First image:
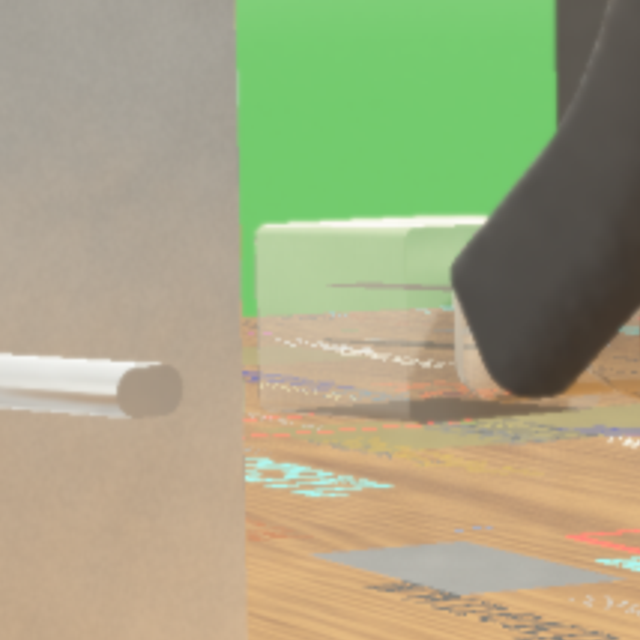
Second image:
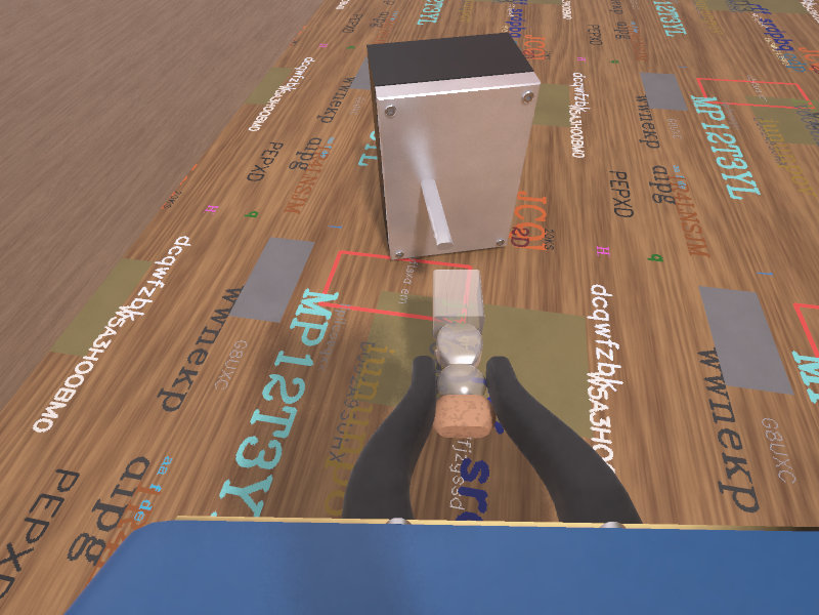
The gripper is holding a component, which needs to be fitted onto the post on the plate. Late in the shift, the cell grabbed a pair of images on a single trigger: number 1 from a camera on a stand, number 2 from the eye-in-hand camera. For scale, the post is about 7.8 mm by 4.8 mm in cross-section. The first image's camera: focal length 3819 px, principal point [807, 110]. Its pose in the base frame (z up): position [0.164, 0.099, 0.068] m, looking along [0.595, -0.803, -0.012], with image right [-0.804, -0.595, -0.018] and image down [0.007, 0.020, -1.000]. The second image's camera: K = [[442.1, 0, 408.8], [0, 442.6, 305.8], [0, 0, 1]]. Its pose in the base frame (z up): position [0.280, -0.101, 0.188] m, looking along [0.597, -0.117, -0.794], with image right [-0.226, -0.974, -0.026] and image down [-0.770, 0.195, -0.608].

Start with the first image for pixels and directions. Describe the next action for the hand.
Swing the component's rear end 9° away from the viewer, pivoting on its leading end. Shift the component 8.0 mm toward the bottom of the picture and 2.5 mm away from the viewer. Then slide it straight on.
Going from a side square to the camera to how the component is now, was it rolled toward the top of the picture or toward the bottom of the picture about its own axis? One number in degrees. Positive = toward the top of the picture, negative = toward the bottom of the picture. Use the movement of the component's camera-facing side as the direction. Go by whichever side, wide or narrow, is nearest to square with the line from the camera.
-6
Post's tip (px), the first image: [150, 391]
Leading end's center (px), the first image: [349, 312]
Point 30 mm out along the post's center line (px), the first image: [369, 406]
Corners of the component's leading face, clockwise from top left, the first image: [252, 225], [438, 216], [443, 396], [257, 412]
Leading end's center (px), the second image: [455, 282]
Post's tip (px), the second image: [445, 246]
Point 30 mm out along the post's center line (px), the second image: [458, 295]
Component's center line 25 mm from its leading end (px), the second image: [458, 331]
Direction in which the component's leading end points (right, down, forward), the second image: [0.02, -0.79, 0.62]
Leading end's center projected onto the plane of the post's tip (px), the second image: [442, 233]
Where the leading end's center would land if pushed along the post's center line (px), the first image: [134, 302]
